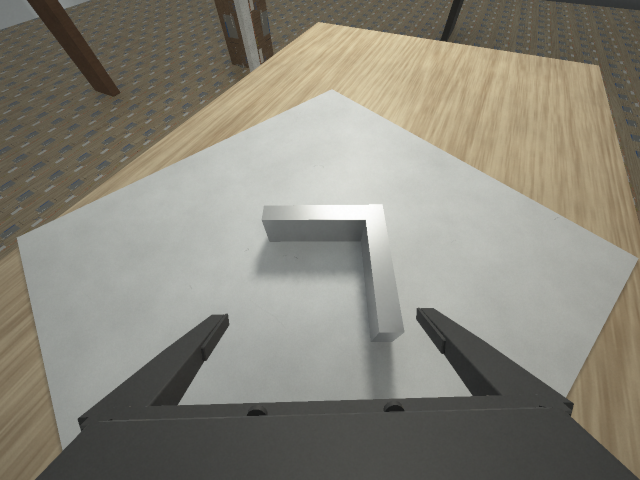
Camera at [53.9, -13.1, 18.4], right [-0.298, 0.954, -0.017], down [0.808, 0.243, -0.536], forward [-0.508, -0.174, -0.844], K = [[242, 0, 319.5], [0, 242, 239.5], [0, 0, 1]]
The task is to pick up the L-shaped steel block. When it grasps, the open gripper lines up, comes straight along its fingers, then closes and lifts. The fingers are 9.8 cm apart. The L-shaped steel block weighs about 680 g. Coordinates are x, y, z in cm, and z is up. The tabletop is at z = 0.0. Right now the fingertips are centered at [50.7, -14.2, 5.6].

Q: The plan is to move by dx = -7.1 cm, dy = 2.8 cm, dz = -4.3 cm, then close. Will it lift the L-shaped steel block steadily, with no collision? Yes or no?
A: Yes

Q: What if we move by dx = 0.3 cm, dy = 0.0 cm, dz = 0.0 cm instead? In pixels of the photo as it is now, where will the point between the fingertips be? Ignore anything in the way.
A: [320, 322]

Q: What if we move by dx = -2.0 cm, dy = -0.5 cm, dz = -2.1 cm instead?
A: [325, 293]

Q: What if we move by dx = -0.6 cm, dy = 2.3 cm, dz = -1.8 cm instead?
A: [362, 325]

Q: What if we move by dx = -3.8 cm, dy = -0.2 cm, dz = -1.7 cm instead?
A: [336, 266]
